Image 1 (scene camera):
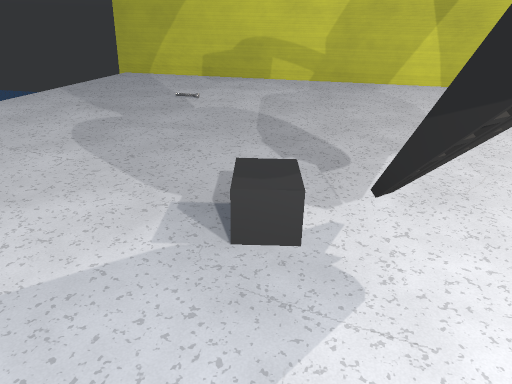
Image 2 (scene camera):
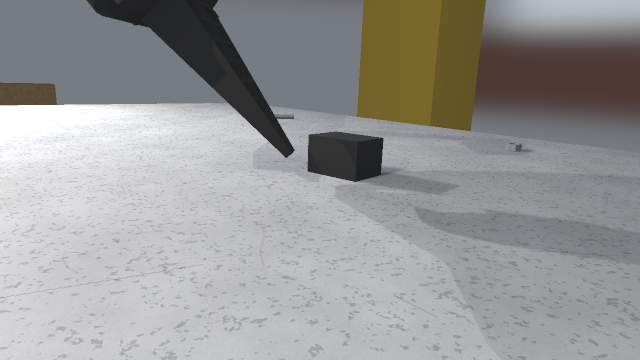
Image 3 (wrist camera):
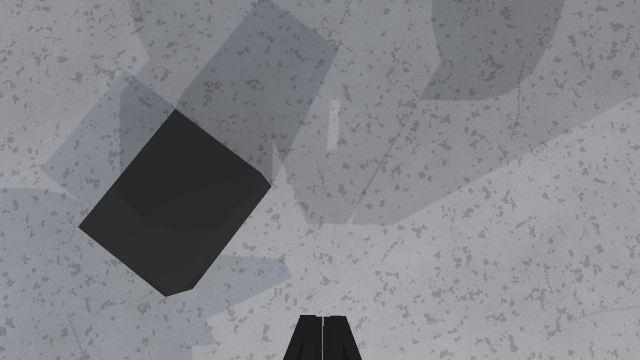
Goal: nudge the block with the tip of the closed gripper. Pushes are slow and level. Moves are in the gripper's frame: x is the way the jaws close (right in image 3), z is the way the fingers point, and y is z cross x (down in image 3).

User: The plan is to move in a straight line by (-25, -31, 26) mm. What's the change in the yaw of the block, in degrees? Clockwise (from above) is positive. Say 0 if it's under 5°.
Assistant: -24

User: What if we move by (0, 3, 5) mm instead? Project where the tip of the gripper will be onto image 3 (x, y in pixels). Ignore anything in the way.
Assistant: (322, 314)
